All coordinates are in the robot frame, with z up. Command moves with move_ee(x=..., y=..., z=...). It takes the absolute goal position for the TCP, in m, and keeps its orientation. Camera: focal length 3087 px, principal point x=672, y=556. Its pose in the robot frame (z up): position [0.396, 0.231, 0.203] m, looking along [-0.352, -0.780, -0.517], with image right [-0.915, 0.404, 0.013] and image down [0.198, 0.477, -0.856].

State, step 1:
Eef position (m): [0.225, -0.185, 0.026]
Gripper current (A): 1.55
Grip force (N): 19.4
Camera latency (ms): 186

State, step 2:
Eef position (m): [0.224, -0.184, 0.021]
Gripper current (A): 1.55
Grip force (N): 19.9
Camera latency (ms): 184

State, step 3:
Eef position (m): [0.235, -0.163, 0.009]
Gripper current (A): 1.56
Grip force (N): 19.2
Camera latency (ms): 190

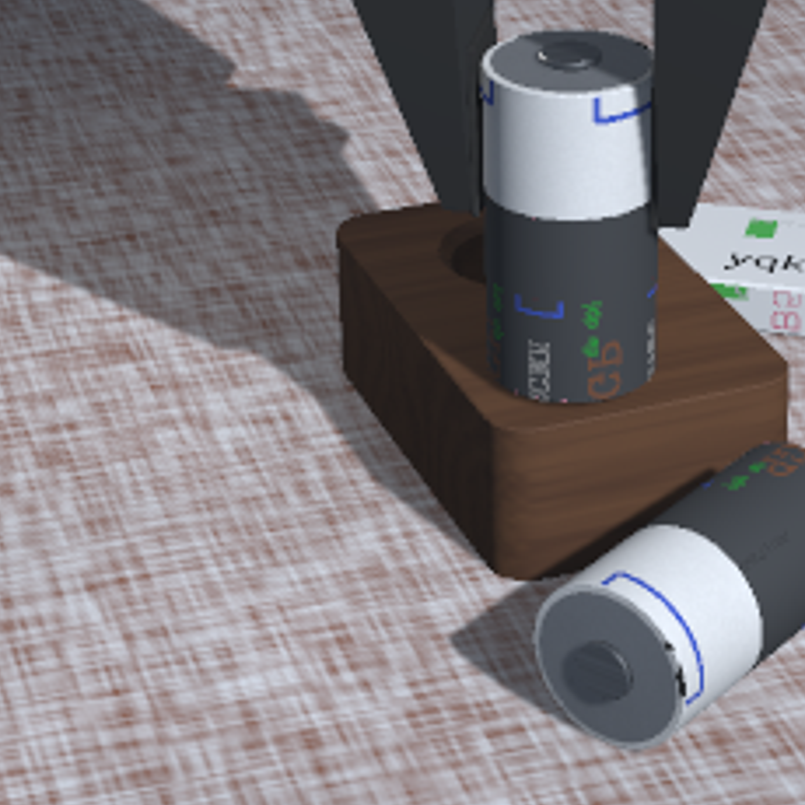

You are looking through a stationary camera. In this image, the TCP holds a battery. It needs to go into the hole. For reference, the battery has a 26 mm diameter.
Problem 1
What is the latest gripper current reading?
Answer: 1.56 A
